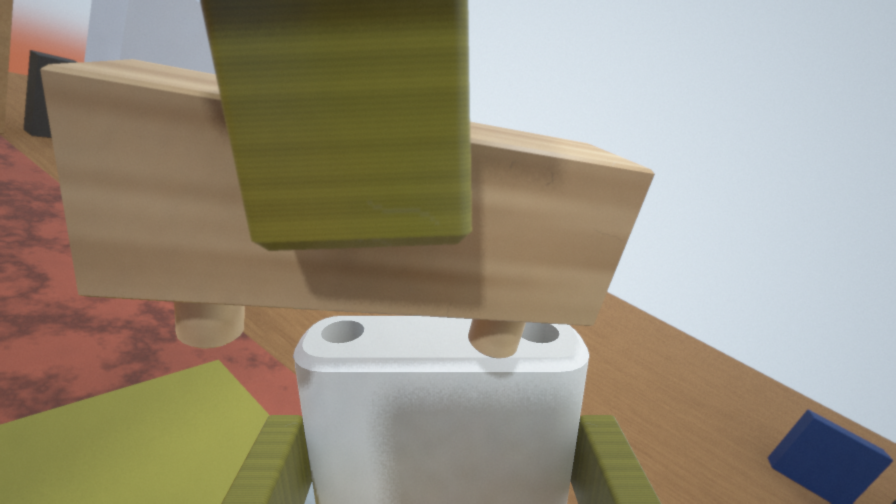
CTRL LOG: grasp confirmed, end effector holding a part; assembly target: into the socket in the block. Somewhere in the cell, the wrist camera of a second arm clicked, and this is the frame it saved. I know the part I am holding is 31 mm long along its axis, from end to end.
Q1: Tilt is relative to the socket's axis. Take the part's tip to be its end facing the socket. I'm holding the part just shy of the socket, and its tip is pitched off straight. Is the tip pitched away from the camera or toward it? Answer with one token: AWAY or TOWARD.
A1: AWAY
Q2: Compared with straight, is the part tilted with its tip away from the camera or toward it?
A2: It's tilted with its tip away from the camera.
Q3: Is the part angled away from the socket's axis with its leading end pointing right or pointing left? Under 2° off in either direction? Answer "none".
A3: Left
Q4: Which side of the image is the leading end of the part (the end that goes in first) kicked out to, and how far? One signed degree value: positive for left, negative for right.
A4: 11°
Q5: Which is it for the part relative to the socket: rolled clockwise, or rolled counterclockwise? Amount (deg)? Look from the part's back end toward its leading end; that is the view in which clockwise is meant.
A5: 11° counterclockwise
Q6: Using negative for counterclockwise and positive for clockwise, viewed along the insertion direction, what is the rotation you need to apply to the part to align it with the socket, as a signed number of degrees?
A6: +11°
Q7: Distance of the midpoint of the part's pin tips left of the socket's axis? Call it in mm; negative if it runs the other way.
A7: 12.8
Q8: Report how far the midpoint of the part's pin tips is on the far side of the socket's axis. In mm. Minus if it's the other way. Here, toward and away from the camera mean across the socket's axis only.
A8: -20.8
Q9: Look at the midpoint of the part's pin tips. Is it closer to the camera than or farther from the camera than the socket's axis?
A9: Closer
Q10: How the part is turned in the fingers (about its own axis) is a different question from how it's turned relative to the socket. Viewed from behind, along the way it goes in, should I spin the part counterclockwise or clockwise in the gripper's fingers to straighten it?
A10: clockwise
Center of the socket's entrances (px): (440, 331)
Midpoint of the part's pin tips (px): (363, 339)
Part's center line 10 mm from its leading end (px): (372, 277)
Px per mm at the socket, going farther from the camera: 2.7
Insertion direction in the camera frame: [0.00, 0.93, 0.36]
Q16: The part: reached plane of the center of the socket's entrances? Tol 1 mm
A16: No
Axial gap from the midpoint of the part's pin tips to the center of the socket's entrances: 12.4 mm
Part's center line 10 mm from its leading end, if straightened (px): (358, 274)
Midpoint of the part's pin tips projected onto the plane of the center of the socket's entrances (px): (368, 408)
